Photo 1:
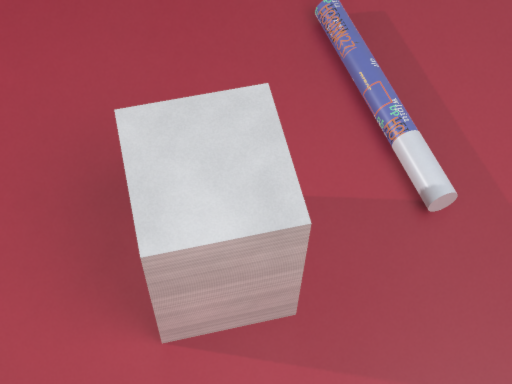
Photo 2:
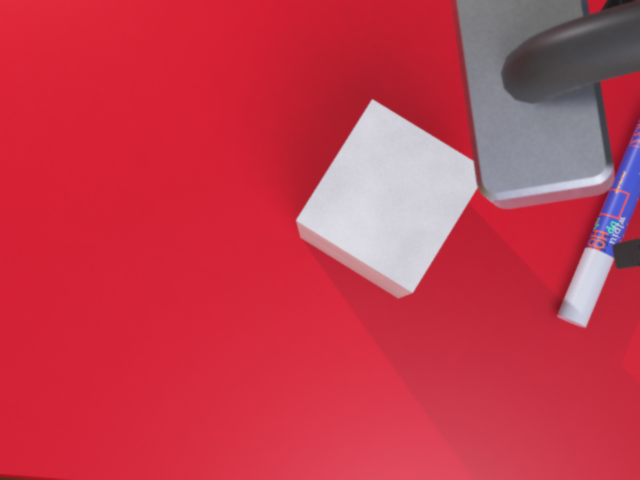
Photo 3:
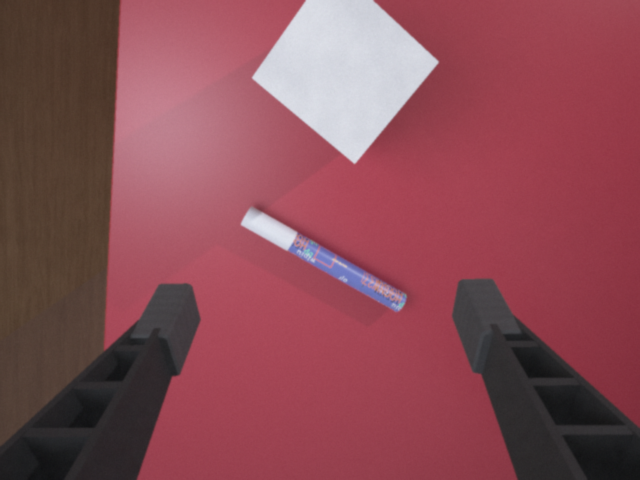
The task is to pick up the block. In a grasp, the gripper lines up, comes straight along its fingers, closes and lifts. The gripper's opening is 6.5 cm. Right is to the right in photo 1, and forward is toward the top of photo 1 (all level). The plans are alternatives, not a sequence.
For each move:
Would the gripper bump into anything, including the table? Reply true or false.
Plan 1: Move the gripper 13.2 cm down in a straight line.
false
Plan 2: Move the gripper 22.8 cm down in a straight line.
true
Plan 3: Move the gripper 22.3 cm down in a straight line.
true
